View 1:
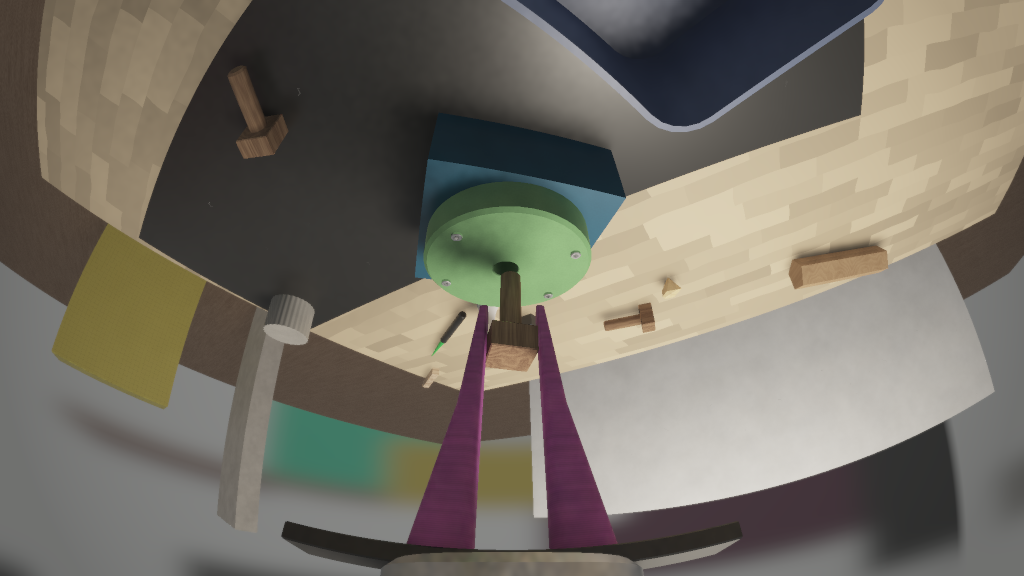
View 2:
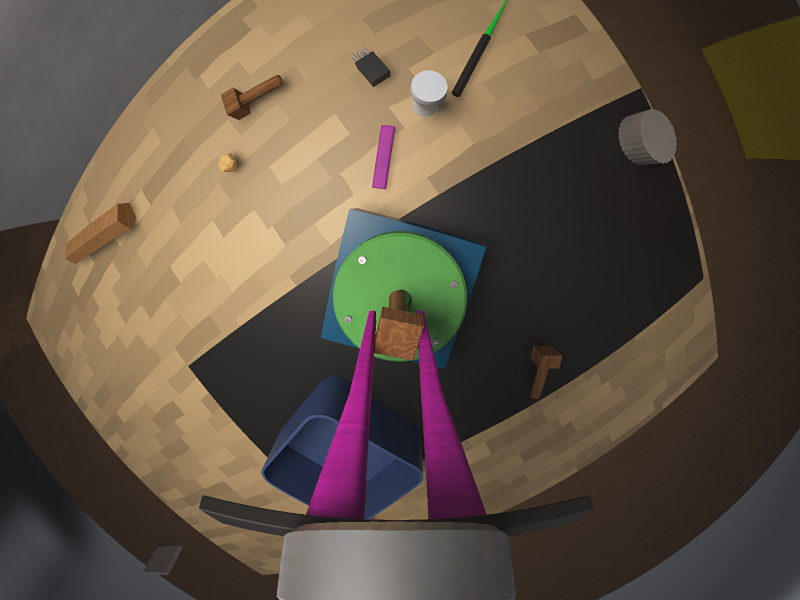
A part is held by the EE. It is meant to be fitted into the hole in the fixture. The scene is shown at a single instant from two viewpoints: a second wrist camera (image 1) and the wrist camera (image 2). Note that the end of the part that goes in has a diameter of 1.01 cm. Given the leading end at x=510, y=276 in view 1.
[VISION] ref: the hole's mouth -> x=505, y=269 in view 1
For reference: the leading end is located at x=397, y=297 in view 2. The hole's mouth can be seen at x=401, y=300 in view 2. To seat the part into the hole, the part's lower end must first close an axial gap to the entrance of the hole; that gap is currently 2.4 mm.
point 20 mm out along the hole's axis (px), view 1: x=506, y=304
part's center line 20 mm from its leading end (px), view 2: x=397, y=313
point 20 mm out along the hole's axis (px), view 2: x=401, y=311
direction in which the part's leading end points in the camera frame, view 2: [0.00, -0.43, 0.90]
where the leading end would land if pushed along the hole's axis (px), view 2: x=397, y=296
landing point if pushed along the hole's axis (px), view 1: x=510, y=272

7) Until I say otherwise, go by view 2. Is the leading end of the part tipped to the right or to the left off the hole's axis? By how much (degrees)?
left, 1°

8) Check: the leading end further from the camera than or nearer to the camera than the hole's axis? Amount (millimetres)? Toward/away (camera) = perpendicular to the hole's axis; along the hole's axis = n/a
nearer, 2.6 mm

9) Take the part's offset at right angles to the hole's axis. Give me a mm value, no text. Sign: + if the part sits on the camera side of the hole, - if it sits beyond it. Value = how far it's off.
2.6

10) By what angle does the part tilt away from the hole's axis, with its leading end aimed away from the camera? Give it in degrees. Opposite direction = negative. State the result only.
-9

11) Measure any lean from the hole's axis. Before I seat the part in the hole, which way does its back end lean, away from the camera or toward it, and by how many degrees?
Away from the camera, by 9 degrees.

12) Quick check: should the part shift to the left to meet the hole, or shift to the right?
It should shift to the right.

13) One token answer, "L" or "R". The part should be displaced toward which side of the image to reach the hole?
R

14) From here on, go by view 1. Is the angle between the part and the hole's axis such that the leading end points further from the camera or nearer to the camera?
further

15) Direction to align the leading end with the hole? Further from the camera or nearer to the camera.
nearer

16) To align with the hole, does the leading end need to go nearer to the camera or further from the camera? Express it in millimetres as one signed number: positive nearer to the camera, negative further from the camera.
2.7
